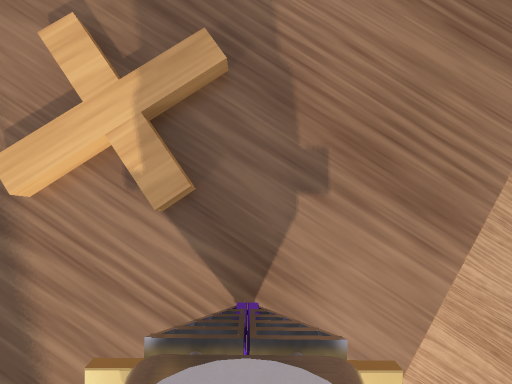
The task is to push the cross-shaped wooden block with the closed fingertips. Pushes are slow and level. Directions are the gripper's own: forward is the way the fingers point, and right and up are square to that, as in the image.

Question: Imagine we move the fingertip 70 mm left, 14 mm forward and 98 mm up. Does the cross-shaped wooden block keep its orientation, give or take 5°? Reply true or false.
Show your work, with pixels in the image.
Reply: The push goes from [247, 315] to [128, 132].
In the image, it goes mostly up.
The center of mass is at [117, 111].
The push's line passes through the center of mass.
Pushing up, through the center of mass, slides it with almost no turn.
Answer: true

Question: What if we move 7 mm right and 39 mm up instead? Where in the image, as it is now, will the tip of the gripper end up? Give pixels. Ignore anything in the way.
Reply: [261, 243]
